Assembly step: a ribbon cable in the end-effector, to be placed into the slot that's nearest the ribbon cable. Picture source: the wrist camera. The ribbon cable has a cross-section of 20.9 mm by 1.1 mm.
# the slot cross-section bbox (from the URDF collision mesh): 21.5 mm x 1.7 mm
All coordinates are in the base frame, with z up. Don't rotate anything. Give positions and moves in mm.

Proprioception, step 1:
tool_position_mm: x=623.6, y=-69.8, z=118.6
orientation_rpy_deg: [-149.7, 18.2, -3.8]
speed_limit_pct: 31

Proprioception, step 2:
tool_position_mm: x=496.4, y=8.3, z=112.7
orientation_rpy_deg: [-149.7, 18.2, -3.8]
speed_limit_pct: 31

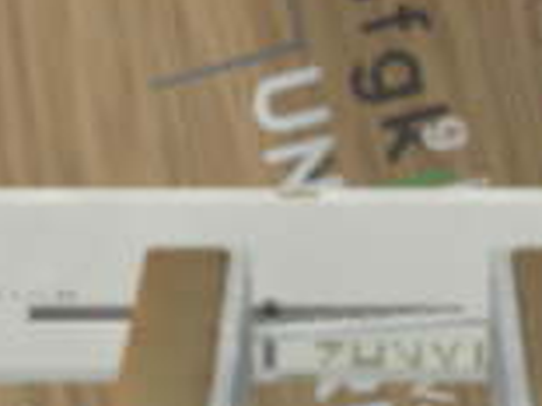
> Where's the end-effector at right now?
x=496.4, y=8.3, z=112.7

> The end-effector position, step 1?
x=623.6, y=-69.8, z=118.6

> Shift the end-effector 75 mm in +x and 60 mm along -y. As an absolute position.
x=571.4, y=-51.7, z=112.7

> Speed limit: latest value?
31%
